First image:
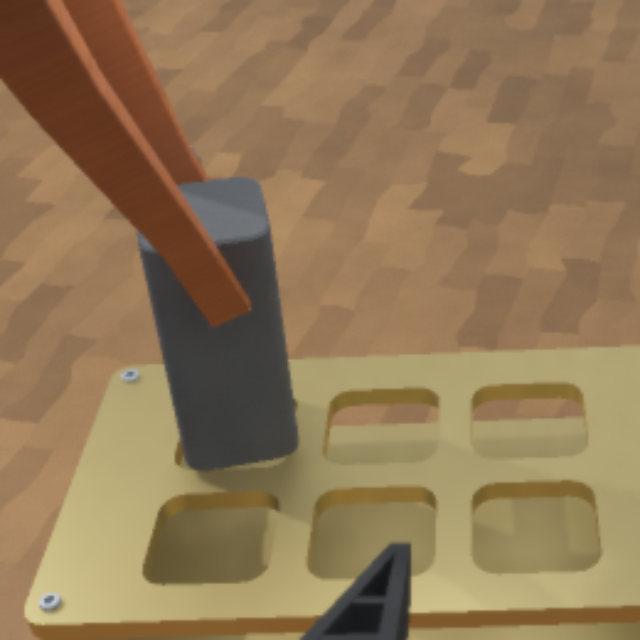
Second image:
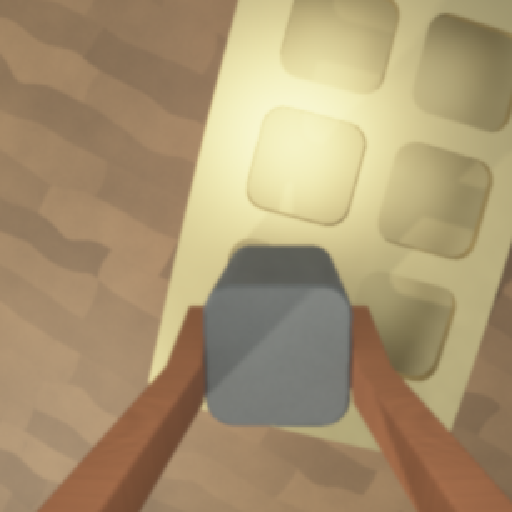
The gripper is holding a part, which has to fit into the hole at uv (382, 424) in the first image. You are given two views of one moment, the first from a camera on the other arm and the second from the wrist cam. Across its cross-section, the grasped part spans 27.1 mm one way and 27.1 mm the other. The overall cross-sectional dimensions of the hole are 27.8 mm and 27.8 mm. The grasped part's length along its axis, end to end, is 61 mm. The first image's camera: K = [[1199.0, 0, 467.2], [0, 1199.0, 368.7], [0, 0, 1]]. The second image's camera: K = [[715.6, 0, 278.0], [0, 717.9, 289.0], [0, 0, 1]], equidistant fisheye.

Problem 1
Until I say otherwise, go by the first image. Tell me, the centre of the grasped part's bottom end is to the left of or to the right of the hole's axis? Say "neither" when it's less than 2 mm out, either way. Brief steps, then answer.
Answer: Tip at (239, 429), hole at (382, 424)
Gap along the axis ≈ 2.0 mm
Pushed straight in, it lands at (240, 435)
Its miss has a component of 141.5 px left
Scale that way ≈ 4.13 px/mm
Offset = 141.5 / 4.13 = 34.3 mm
So: left
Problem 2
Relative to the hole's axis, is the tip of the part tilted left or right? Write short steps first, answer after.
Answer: Tip at (239, 429)
50 mm back along its center line: (208, 255)
If it were straight, that would be at (200, 256)
The difference has a component of 8.2 px right
At about 4.68 px/mm, that's 8.2 / 4.68 = 1.8 mm
Its tail end leans asin(1.8 / 50) = 2° that way, so its tip points left
So: left
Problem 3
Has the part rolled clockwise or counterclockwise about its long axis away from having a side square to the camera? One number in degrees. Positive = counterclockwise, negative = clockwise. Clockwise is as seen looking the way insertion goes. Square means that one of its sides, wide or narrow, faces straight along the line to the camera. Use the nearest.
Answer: -1
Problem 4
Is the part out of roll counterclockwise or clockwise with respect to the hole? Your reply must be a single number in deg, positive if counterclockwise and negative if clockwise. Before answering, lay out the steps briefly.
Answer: Across its tip, its midline runs from (185, 439) to (292, 420)
Matched to the hole, that would run from (186, 430) to (292, 429)
So it's rolled about 14° counterclockwise
So: +14
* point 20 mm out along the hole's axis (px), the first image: (374, 360)
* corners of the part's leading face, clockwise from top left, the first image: (182, 406), (285, 389), (299, 455), (189, 474)
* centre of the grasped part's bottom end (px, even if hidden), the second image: (281, 295)
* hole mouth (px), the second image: (306, 166)
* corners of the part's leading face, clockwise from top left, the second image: (232, 247), (330, 247), (329, 342), (233, 342)
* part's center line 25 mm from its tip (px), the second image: (280, 315)
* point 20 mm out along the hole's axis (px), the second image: (307, 170)
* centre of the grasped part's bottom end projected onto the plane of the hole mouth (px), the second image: (281, 293)
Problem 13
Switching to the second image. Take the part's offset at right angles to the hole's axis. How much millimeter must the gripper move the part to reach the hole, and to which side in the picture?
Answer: 6.4 mm to the right
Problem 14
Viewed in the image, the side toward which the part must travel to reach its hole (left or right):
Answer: Right
